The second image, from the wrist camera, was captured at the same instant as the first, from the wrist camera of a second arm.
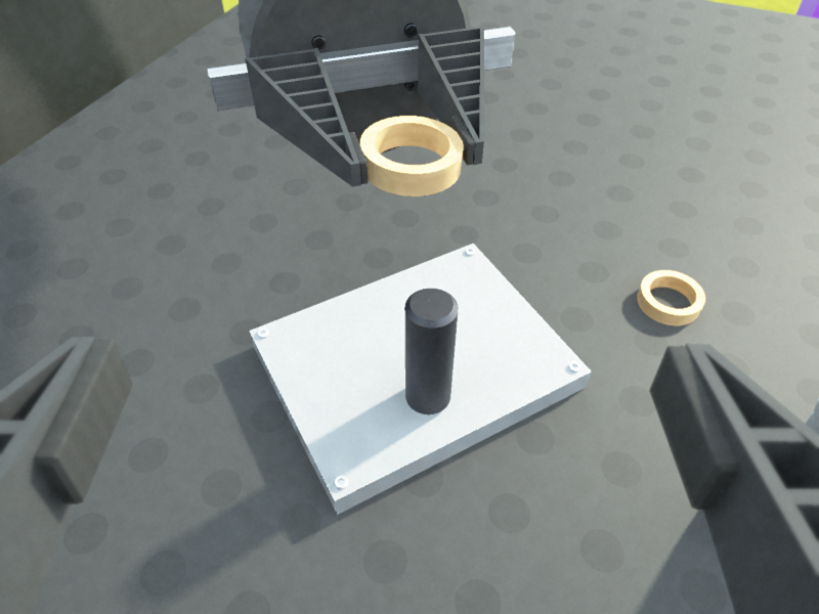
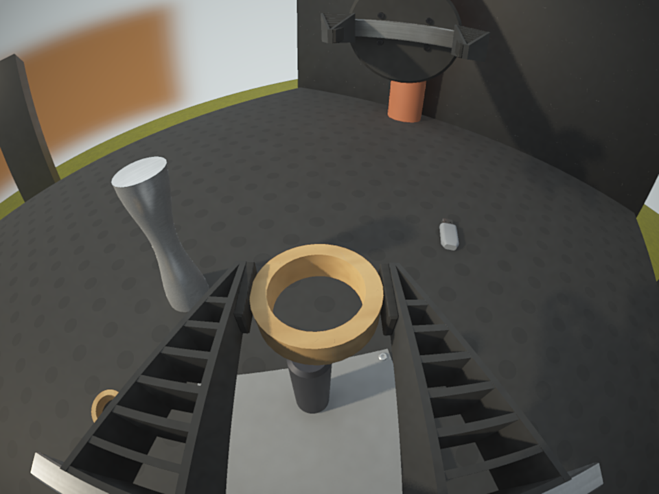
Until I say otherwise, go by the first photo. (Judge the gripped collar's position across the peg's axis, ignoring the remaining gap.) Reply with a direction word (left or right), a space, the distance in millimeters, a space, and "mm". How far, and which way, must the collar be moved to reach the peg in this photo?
right 8 mm

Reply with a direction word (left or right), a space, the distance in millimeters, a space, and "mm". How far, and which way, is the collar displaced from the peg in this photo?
left 8 mm

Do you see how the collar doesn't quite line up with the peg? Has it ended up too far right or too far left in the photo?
It's ended up too far left.

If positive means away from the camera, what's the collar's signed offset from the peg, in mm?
+11 mm

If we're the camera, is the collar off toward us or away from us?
away from us

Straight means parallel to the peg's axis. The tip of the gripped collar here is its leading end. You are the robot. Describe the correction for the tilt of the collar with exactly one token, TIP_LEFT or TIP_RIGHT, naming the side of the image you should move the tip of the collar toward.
TIP_RIGHT

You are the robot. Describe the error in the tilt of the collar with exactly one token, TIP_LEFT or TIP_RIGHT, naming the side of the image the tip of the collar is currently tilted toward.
TIP_LEFT
